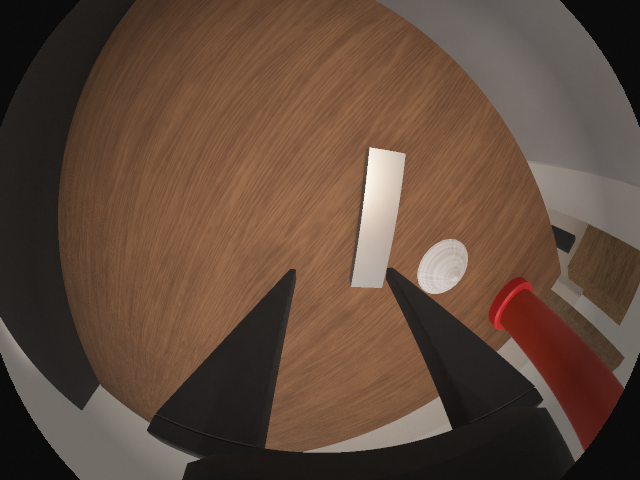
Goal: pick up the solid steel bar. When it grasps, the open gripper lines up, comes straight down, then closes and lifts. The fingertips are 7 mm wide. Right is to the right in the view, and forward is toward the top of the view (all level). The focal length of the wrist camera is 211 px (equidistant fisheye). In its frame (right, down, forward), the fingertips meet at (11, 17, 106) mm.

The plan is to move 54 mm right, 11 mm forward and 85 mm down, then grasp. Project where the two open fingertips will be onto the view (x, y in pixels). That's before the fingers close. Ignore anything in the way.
(367, 215) and (415, 216)

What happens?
A finger hits the solid steel bar on the way in.

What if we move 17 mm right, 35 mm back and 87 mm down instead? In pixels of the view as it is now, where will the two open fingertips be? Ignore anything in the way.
(326, 261) and (374, 260)

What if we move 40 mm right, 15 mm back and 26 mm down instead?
(363, 274) and (426, 271)
